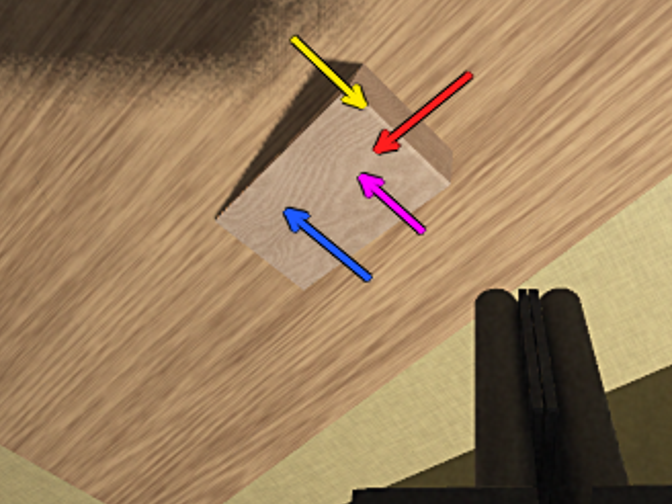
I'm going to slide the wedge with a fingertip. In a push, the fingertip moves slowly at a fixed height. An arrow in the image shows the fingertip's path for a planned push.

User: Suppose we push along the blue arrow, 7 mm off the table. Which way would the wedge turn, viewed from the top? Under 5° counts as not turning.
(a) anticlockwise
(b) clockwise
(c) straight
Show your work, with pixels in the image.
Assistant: The push goes from (367, 277) to (288, 212).
In the image, it goes mostly left.
The center of mass is at (348, 175). Projected to the push's height, it's at (350, 170).
The push's line passes below the center of mass.
Pushing left, below the center of mass, turns it clockwise.
Answer: b
